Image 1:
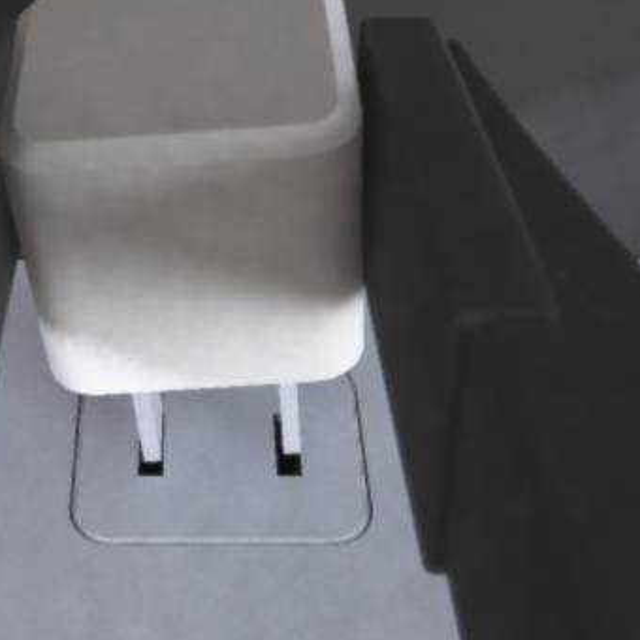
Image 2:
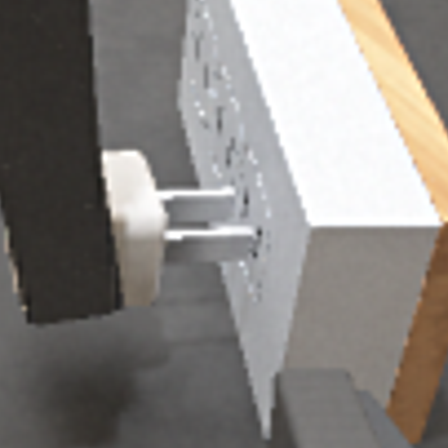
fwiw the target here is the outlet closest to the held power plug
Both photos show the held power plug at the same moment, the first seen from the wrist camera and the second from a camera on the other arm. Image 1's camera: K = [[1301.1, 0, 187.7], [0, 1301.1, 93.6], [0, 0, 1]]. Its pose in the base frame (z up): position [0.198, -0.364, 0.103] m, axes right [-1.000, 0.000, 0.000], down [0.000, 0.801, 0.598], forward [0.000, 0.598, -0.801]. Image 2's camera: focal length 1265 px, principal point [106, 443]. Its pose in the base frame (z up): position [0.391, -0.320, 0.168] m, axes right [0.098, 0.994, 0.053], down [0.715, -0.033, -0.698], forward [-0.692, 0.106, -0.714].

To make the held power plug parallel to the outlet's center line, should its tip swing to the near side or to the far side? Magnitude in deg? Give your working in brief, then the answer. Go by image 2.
If it were straight, the held power plug would be seen about 78° from end-on
It's seen about 72° from end-on
Its tail end leans 78 - 72 = 6° to the near side, so its tip points to the far side
Final answer: near side, 6°
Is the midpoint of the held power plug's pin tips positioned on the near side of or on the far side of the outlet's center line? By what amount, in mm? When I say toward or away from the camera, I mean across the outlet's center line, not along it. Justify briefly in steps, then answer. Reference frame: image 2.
Image 2: tip at [241, 224], outlet at [251, 224]
Image 1: tip at [222, 430], outlet at [219, 443]
Let g be the gap along the axis, d the offset away from image 2's camera, and s the offset downward in image 2
s ≈ 0.0 mm
In image 2 it looks 1.8 mm out along the axis: 0.98 g + 0.22 d = 1.8
In image 1 it looks 0.2 mm across the axis (right is positive): 0.79 d - 0.62 s = 0.2
Solving: g = 1.8 mm, d = 0.3 mm
Final answer: far side, 0.3 mm
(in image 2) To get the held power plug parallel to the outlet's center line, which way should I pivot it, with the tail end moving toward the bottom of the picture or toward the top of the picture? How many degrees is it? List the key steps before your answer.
Tip at [241, 224]
20 mm back along its center line: [140, 228]
If it were straight, that would be at [138, 225]
The difference has a component of 3.0 px toward the bottom of the picture
At about 5.34 px/mm, that's 3.0 / 5.34 = 0.6 mm
Its tail end leans asin(0.6 / 20) = 2° that way, so its tip points toward the top of the picture
Final answer: up, 2°
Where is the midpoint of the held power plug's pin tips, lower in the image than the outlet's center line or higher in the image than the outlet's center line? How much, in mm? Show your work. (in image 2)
Tip at [241, 224], outlet at [251, 224]
Gap along the axis ≈ 1.8 mm
Pushed straight in, it lands at [250, 223]
Its miss has a component of 0.2 px toward the top of the picture
Scale that way ≈ 5.27 px/mm
Offset = 0.2 / 5.27 = 0.0 mm
Final answer: 0.0 mm
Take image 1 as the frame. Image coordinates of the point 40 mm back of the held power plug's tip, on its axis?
[181, 95]
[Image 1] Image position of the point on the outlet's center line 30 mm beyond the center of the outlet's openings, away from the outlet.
[224, 202]
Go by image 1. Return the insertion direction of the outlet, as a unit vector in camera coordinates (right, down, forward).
[0.00, 0.80, 0.60]
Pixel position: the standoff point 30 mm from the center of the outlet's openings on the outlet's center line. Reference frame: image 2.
[96, 226]
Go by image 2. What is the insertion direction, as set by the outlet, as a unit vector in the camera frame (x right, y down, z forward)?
[0.99, -0.03, 0.11]
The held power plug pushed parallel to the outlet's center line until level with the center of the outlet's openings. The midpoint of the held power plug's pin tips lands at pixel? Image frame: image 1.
[221, 442]
